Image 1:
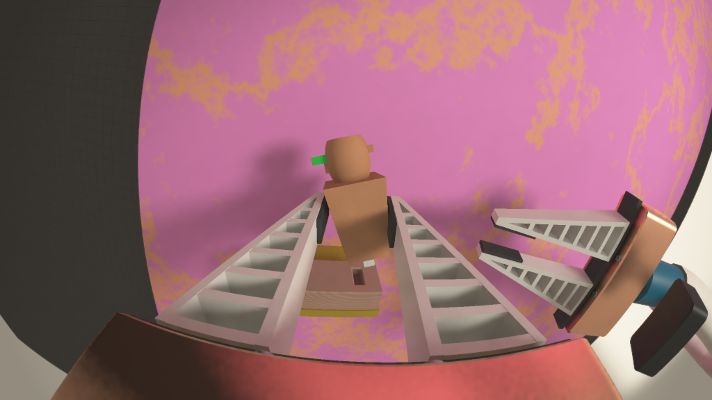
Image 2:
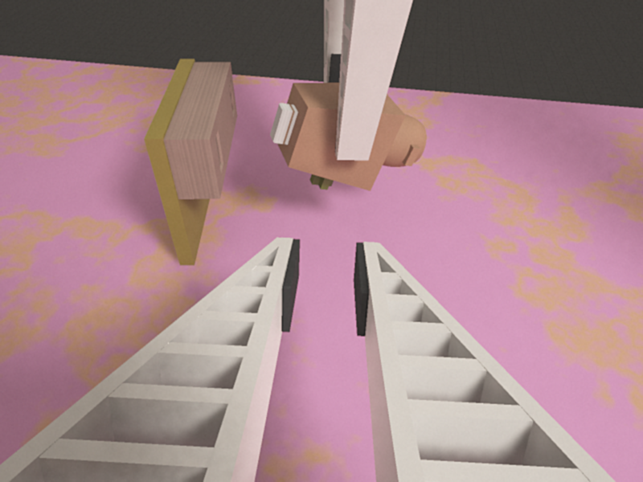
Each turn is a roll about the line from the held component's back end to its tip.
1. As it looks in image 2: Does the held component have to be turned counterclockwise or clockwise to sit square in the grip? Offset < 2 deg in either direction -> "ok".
counterclockwise

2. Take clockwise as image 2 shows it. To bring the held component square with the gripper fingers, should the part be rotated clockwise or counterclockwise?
counterclockwise
